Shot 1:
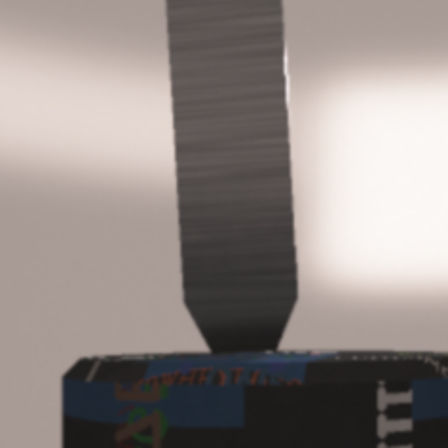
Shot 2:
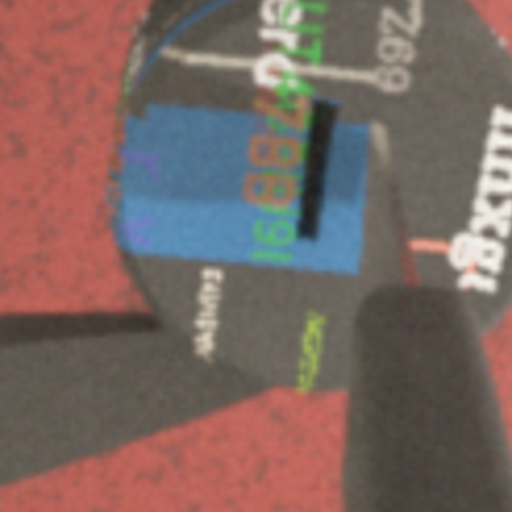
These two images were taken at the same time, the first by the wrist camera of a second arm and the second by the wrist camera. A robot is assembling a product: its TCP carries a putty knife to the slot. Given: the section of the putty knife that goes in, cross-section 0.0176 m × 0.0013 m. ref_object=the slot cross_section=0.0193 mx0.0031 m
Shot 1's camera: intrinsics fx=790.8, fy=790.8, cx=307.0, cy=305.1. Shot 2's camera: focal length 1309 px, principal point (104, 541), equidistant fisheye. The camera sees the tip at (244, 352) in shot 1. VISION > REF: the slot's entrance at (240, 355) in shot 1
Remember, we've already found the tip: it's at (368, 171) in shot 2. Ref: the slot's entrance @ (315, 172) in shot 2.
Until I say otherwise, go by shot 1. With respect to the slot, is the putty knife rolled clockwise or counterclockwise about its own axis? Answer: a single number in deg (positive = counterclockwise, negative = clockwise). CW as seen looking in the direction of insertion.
4
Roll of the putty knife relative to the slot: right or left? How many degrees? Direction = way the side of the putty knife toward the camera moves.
right, 4°
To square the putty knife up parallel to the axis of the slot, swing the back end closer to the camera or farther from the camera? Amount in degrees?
farther, 3°
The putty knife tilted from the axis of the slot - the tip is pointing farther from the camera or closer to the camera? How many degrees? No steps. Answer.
farther, 3°
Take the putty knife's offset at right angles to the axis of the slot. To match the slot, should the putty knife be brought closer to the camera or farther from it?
Closer
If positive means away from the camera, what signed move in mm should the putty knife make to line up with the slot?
-6.7 mm
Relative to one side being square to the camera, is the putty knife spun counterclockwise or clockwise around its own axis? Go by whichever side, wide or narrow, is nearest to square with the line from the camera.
clockwise
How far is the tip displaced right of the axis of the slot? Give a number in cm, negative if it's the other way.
0.06
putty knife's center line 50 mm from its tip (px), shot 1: (225, 19)
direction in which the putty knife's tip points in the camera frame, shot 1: [0.06, 1.00, 0.03]
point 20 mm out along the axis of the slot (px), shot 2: (330, 237)
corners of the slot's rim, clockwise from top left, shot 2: (313, 99), (338, 102), (317, 241), (294, 239)
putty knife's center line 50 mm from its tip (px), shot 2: (399, 348)
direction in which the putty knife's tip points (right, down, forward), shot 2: [0.12, -0.58, 0.81]
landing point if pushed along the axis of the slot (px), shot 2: (368, 170)
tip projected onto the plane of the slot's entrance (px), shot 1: (244, 354)
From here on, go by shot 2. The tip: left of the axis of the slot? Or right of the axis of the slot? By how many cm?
right, 0.65 cm
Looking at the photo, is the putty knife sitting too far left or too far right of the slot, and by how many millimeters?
Too far right, 6.5 mm
